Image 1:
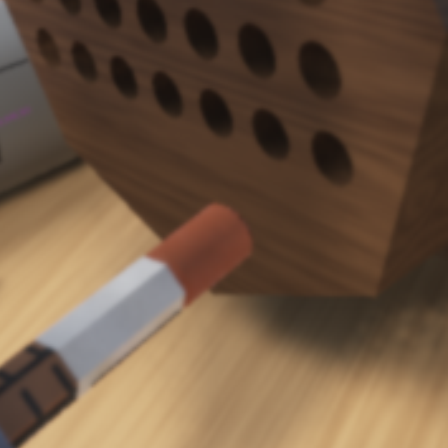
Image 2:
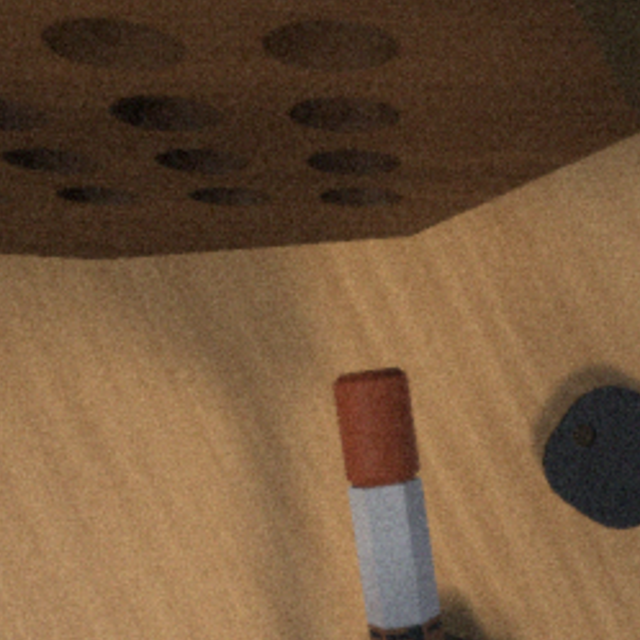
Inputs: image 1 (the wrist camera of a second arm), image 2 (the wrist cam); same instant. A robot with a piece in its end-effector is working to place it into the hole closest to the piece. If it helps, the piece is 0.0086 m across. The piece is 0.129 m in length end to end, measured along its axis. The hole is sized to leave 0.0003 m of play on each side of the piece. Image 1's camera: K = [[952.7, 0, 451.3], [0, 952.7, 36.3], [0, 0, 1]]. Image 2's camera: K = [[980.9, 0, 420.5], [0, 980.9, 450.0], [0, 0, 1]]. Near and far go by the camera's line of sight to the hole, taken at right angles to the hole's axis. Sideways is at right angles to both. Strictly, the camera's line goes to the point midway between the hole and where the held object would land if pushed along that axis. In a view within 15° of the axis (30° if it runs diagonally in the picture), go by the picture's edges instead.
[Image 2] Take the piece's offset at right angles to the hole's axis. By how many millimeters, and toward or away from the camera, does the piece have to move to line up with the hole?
1 mm toward the camera.
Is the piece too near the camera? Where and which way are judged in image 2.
No
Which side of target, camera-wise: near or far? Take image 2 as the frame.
Far.
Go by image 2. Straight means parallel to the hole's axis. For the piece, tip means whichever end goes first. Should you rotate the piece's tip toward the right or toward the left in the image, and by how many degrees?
Toward the right, 8°
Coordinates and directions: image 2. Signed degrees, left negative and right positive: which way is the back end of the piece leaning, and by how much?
+8°
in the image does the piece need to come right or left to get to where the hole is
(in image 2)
left
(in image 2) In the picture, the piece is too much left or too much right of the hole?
Too much right
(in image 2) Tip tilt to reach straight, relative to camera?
4° away from the camera.
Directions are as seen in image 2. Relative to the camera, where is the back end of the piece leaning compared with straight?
Away from the camera
